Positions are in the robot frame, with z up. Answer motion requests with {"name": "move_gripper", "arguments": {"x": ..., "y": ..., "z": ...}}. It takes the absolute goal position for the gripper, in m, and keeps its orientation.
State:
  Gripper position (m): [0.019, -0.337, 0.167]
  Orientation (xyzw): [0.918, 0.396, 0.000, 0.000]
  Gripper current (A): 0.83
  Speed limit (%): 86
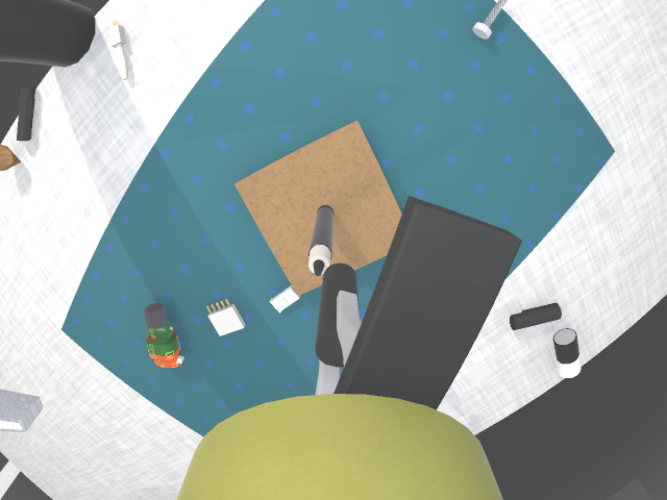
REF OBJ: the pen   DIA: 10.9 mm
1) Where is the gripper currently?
[0.019, -0.337, 0.167]
